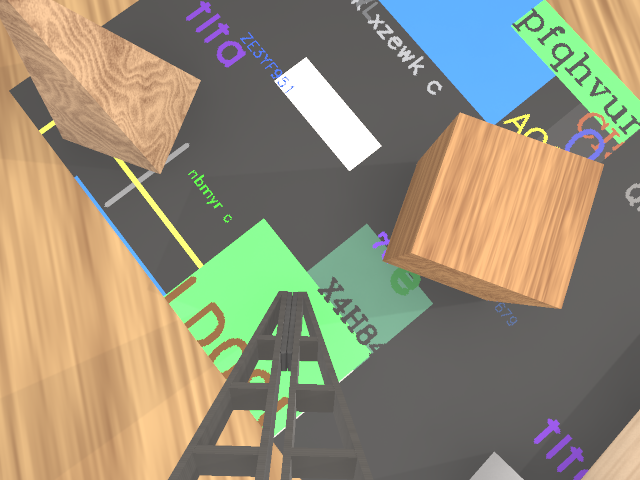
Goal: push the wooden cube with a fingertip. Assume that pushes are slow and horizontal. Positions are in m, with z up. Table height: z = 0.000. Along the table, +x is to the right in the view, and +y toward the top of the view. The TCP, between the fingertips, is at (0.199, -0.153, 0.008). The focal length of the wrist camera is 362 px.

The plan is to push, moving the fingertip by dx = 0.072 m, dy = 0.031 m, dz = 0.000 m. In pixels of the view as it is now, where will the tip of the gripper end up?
(452, 231)

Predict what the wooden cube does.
It slides along with almost no turn.

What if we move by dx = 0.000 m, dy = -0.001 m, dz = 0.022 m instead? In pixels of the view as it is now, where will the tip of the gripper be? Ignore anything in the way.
(289, 307)
